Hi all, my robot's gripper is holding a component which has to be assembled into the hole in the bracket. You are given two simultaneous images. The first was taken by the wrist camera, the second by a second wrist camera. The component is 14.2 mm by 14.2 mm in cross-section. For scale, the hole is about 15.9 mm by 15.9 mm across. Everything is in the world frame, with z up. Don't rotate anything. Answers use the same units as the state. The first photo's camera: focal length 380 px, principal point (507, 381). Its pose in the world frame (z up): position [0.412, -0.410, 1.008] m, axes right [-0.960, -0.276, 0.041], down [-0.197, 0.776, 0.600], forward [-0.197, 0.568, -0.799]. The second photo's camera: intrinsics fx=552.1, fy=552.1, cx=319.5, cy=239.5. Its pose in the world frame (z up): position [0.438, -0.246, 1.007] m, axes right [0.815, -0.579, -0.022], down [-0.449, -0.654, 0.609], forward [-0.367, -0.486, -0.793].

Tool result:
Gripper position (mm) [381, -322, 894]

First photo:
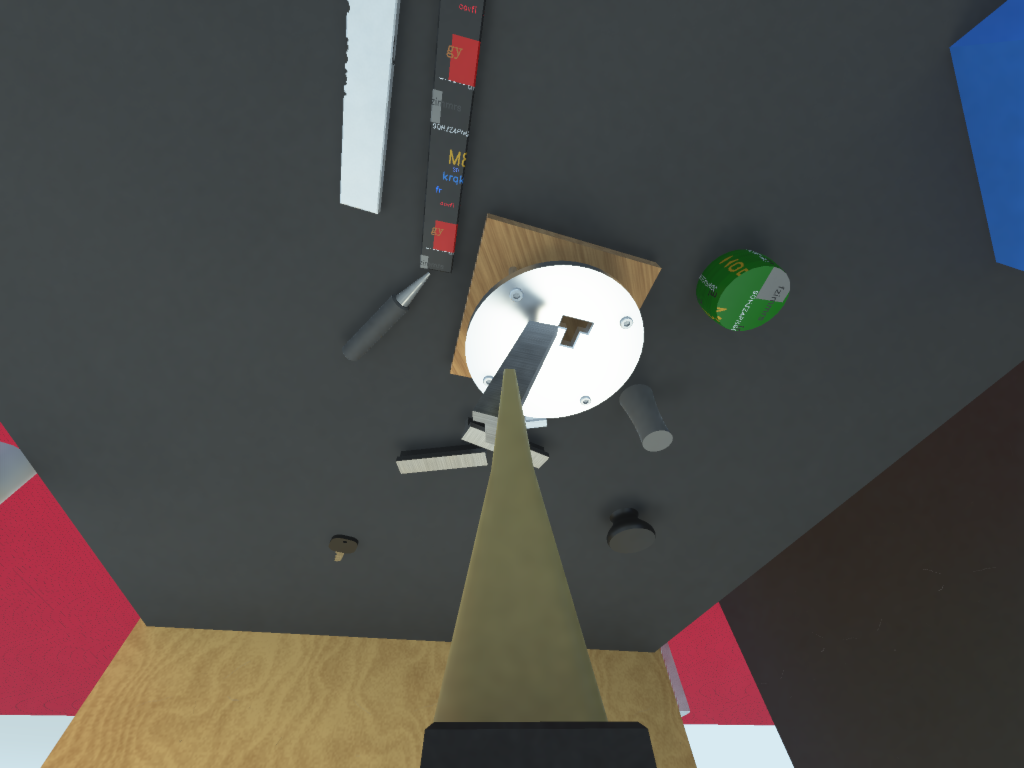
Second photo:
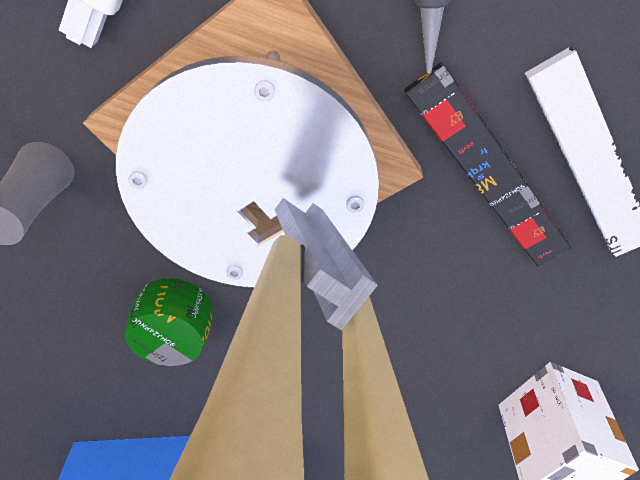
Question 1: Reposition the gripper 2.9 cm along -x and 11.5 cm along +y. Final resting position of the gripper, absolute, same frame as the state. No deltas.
[352, -207, 894]
